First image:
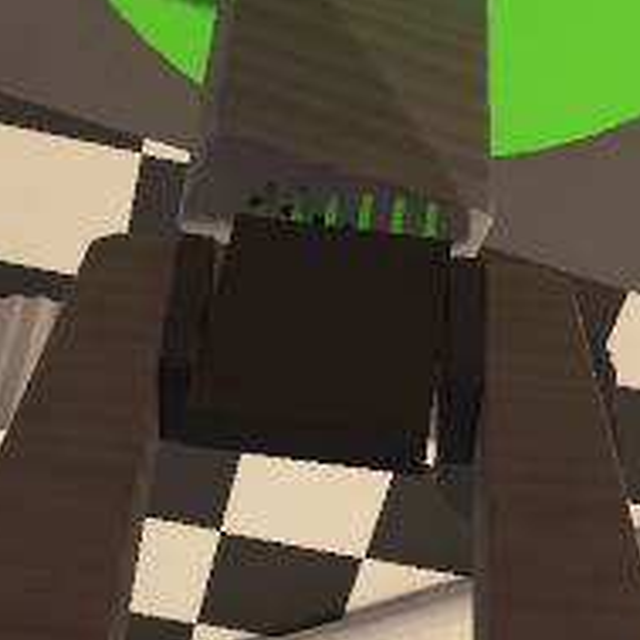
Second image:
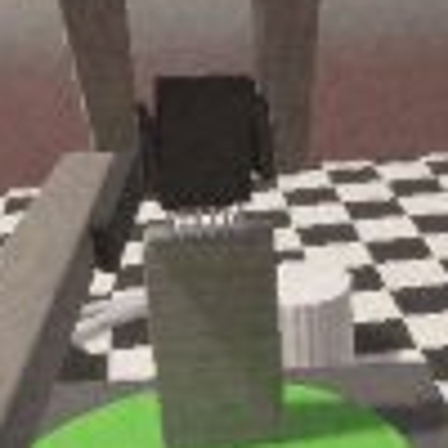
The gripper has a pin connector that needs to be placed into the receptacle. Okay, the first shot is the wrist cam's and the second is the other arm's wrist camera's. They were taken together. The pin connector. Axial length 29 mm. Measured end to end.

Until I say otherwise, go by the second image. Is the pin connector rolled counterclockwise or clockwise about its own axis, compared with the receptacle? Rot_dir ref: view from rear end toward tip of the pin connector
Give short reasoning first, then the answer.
Across its tip, its midline runs from (167, 240) to (243, 233)
Matched to the receptacle, that would run from (166, 236) to (244, 237)
So it's rolled about 16° counterclockwise
=> Counterclockwise

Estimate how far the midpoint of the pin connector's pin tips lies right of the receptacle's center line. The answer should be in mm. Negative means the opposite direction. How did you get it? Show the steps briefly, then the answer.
Tip at (205, 237), receptacle at (208, 232)
Gap along the axis ≈ 0.6 mm
Pushed straight in, it lands at (205, 240)
Its miss has a component of 3.4 px left
Scale that way ≈ 5.68 px/mm
Offset = 3.4 / 5.68 = 0.6 mm
=> -0.6

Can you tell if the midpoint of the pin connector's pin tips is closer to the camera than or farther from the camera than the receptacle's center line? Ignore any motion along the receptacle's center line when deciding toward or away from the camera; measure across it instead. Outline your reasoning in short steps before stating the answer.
The second image: tip at (205, 237), receptacle at (208, 232)
The first image: tip at (351, 196), receptacle at (333, 225)
Let g be the gap along the axis, d the offset away from the second image's camera, and s the offset to the right in the second image
s ≈ -0.6 mm
In the second image it looks -0.7 mm out along the axis: 0.94 g + 0.35 d = -0.7
In the first image it looks -2.4 mm out along the axis: 0.62 g + 0.77 d - 0.14 s = -2.4
Solving: g = 0.7 mm, d = -3.8 mm
=> Closer

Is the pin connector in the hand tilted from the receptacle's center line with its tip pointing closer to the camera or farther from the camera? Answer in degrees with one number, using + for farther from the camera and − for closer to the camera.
1

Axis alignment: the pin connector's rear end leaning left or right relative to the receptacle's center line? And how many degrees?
Right, 4 degrees
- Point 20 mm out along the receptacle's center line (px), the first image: (319, 398)
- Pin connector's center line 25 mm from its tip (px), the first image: (311, 405)
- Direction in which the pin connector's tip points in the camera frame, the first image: [0.11, -0.63, 0.77]
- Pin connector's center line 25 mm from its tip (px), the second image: (204, 100)
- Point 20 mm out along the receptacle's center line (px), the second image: (199, 125)
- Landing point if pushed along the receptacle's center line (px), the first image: (352, 191)

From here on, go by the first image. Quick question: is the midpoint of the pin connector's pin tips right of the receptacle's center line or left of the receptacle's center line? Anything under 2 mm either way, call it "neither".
neither

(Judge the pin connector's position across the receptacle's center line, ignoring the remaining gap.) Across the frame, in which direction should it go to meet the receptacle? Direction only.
left
